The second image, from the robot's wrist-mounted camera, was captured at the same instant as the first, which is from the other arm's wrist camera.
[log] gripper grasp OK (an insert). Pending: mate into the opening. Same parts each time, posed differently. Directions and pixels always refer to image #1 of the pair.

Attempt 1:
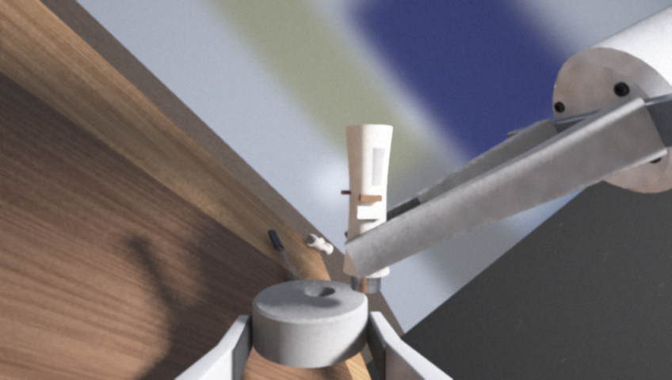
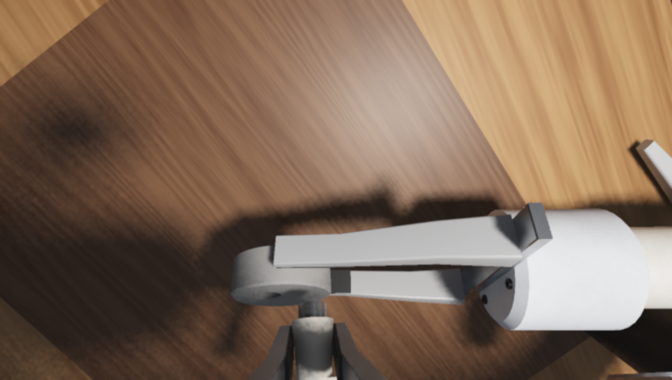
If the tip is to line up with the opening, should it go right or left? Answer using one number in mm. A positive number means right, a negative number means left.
-20

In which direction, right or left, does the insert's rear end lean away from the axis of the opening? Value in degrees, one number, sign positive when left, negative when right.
0

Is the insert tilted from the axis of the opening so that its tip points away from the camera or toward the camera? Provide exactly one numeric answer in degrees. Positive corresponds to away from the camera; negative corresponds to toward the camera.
0

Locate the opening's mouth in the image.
(319, 290)

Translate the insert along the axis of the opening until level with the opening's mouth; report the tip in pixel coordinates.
(365, 310)

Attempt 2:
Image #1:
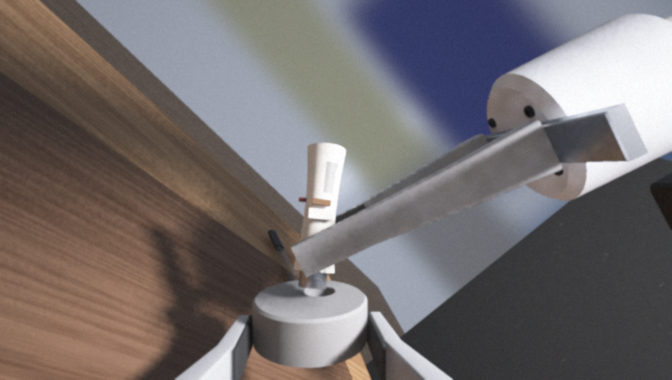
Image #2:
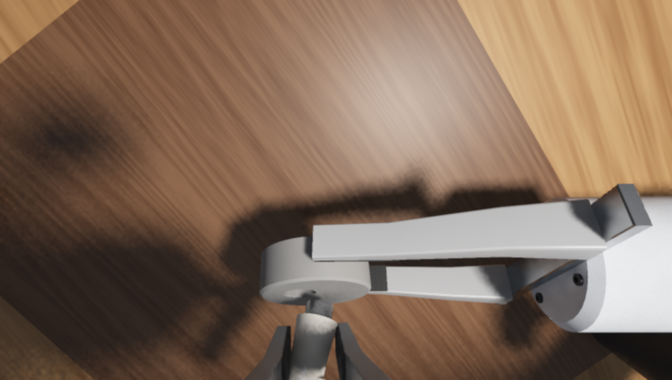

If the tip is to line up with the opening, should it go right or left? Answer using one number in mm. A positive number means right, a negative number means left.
3

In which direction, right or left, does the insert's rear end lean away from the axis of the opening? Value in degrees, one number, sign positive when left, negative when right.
-6

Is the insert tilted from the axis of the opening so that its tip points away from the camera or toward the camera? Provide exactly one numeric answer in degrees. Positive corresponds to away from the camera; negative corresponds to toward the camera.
-14

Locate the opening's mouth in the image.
(319, 290)

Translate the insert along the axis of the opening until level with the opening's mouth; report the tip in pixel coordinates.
(312, 298)

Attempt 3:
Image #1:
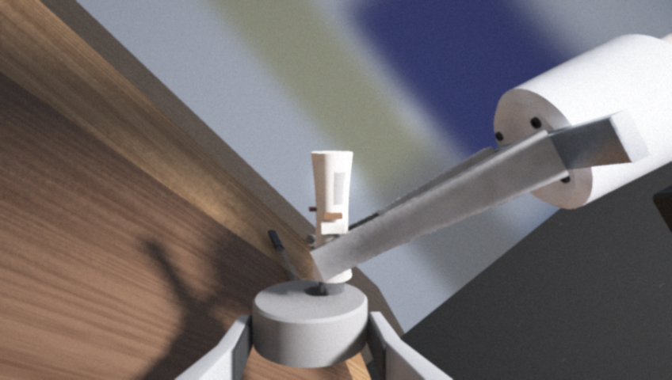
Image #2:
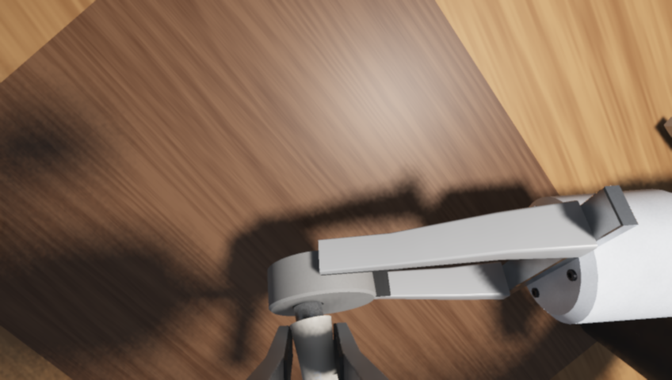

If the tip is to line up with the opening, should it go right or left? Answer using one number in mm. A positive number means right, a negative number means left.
-6

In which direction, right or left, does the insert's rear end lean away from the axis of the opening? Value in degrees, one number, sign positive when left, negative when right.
0

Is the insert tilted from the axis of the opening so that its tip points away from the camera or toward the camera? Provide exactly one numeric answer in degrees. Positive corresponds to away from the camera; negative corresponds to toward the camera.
5

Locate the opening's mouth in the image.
(319, 290)

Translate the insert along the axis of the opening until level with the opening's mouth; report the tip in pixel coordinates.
(331, 290)

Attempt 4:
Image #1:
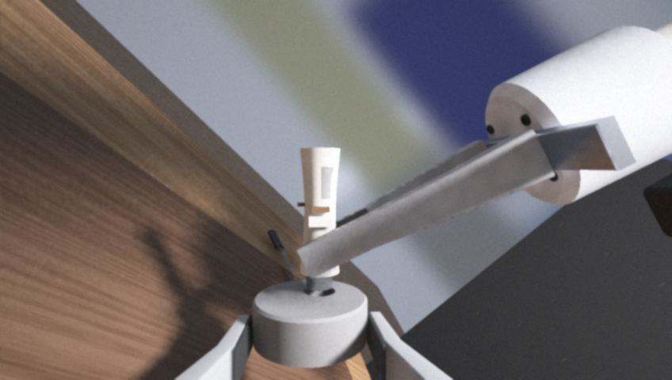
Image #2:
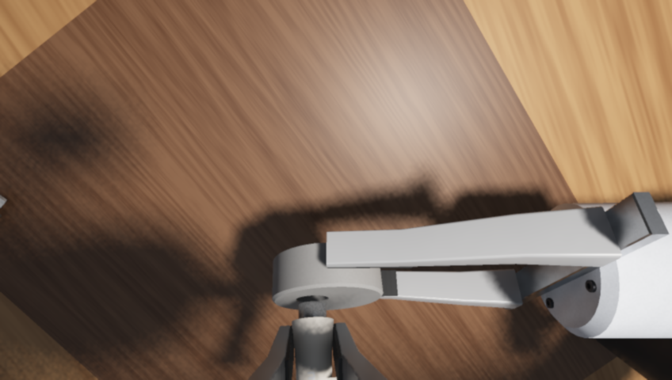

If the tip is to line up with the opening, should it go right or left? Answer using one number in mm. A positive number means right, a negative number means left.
0

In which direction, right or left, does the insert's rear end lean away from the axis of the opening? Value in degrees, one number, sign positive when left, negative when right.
0

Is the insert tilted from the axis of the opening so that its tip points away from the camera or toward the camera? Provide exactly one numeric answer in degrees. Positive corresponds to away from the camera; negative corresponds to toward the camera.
0

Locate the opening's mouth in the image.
(319, 290)

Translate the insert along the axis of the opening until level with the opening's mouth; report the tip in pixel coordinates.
(319, 290)

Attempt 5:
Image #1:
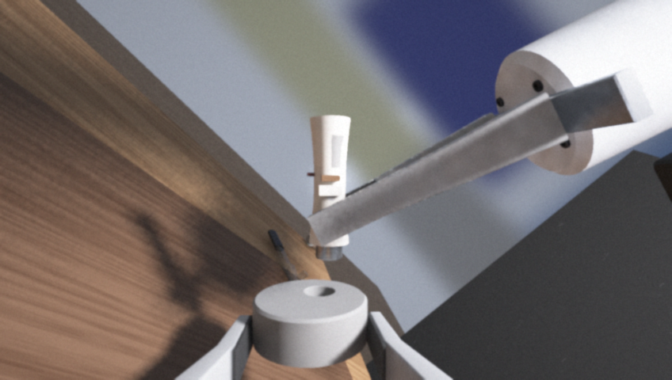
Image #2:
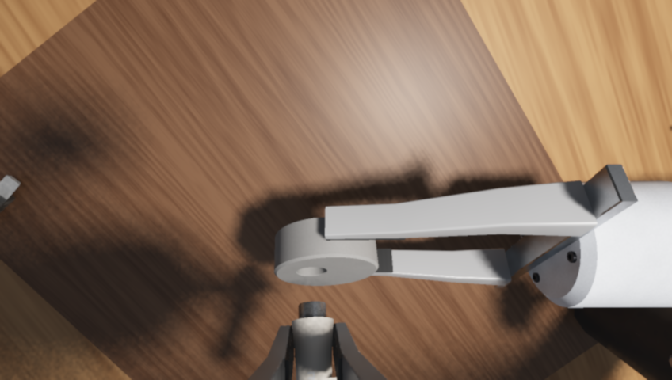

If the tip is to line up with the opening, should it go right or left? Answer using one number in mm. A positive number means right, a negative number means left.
-4

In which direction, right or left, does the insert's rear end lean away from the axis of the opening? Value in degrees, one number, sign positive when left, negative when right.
0

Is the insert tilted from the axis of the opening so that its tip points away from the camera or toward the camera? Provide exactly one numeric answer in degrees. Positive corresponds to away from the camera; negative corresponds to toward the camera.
0

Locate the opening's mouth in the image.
(319, 290)

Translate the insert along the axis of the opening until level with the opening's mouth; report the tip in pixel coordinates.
(328, 290)

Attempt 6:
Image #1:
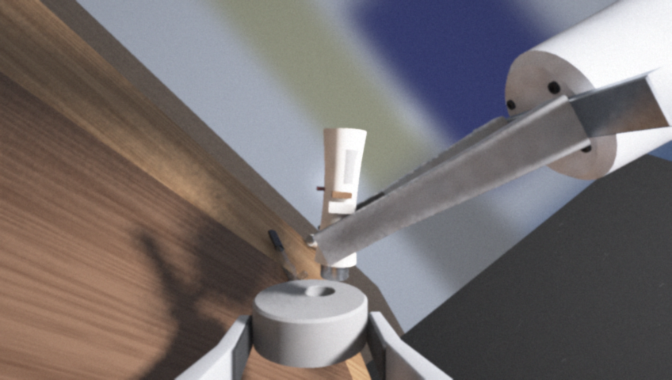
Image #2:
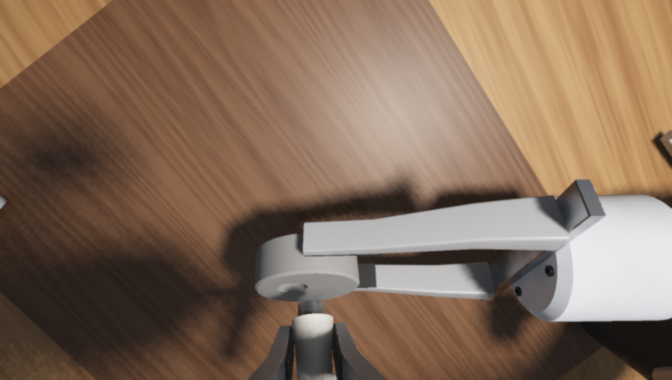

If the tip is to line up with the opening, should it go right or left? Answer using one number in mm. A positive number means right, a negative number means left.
-6

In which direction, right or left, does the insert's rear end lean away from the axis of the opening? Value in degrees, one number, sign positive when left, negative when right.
-4

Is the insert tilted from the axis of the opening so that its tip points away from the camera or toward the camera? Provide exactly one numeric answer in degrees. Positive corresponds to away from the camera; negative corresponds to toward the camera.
1

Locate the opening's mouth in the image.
(319, 290)

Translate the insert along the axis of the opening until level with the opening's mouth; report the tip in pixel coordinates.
(333, 298)
